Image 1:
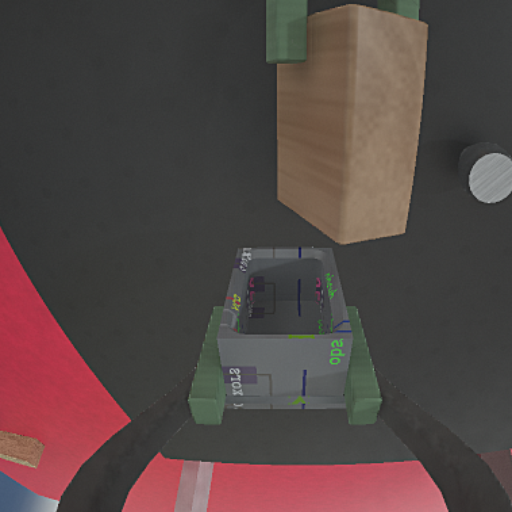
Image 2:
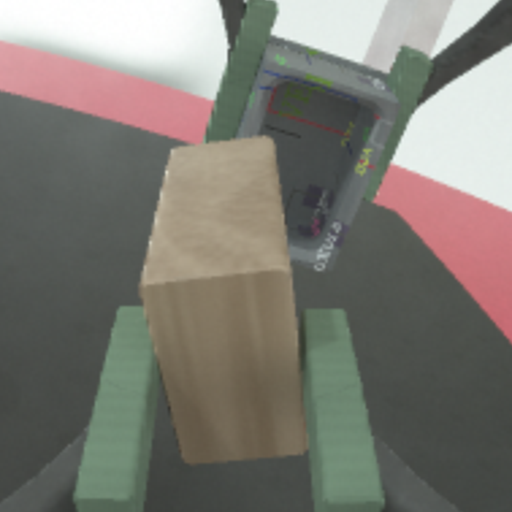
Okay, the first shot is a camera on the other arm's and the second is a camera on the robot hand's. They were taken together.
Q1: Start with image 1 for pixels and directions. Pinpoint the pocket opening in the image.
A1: (285, 284)
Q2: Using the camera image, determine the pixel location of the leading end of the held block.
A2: (336, 213)
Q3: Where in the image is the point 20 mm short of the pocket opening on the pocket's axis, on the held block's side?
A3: (285, 212)
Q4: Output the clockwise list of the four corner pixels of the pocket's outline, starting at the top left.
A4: (247, 252), (322, 252), (336, 328), (233, 328)
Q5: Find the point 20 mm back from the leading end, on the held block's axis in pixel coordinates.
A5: (341, 137)
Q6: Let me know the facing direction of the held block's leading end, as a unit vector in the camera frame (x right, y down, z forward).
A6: [0.00, 0.78, 0.63]
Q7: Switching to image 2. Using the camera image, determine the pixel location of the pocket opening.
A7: (301, 173)
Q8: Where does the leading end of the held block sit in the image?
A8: (232, 220)
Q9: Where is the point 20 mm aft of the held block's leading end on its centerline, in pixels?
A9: (232, 271)
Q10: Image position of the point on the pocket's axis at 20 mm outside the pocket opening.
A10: (310, 213)
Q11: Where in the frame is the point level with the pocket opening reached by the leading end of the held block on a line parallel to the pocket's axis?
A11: (233, 185)
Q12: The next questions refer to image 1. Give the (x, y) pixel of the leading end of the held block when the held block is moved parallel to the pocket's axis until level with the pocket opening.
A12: (332, 270)
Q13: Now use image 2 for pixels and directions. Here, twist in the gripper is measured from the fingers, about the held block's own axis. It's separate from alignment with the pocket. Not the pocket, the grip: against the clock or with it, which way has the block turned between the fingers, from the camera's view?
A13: against
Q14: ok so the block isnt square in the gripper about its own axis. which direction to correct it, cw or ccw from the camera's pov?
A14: cw
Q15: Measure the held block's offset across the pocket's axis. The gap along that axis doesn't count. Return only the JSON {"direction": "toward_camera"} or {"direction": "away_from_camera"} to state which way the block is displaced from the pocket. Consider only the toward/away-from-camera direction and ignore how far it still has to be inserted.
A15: {"direction": "away_from_camera"}
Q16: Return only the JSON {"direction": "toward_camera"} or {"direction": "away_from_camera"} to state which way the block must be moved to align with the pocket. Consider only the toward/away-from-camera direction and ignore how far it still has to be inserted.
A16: {"direction": "toward_camera"}
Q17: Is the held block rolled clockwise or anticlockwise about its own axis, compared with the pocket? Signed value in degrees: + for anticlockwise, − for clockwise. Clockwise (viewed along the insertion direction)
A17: 25
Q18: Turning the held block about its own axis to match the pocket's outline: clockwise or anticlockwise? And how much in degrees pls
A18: 25 degrees clockwise
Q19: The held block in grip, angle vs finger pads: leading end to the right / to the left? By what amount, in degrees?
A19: 0 degrees
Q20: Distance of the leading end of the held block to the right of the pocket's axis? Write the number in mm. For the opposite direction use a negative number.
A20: -15.0
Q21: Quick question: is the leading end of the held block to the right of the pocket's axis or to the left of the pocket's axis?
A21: Left
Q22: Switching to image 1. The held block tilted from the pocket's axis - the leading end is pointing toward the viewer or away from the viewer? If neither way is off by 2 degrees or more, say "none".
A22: none
